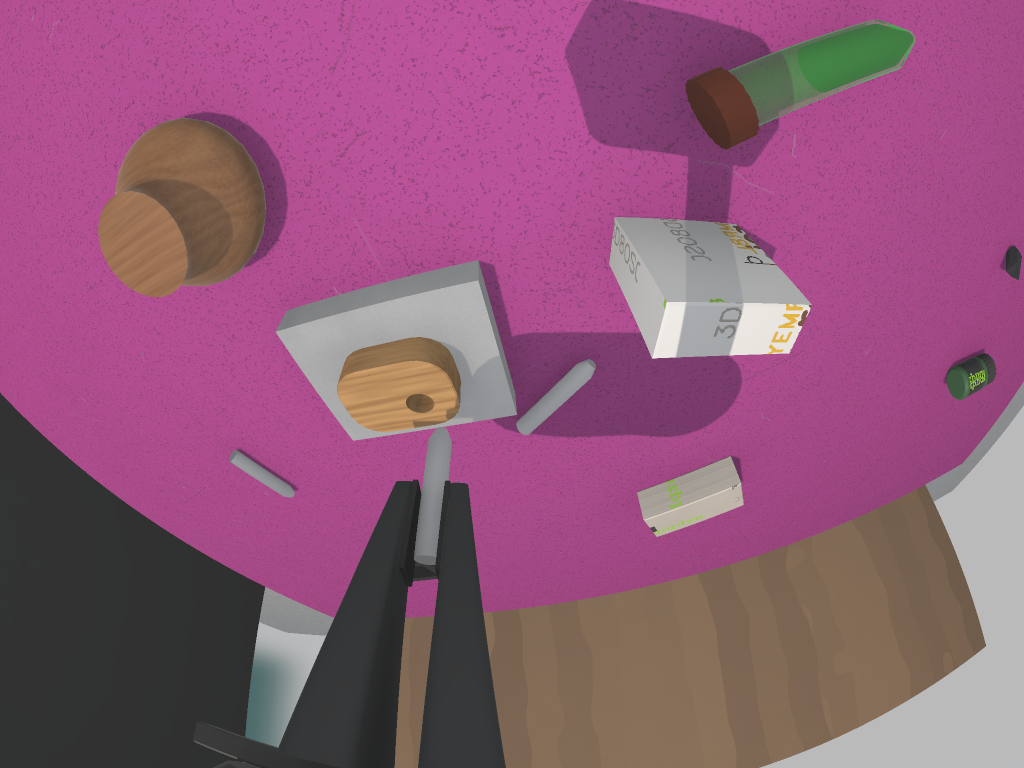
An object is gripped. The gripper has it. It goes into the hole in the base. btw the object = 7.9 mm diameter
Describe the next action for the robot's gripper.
Tilt the object's back end 2.7 deg right, pivoting on its tip. Move the object 8.1 mm left and 3.7 mm closer to the camera. Then push it straight in.
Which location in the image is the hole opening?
(420, 403)
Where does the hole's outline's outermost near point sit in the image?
(420, 393)
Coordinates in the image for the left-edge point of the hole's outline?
(405, 402)
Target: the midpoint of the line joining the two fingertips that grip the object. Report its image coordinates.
(433, 492)
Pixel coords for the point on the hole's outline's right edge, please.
(434, 405)
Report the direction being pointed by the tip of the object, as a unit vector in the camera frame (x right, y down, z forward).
[0.01, -0.72, 0.69]
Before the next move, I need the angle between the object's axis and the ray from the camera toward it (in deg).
52.9 deg
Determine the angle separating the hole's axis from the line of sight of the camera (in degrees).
49.0 deg
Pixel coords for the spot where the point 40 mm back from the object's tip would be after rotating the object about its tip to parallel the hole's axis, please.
(436, 540)
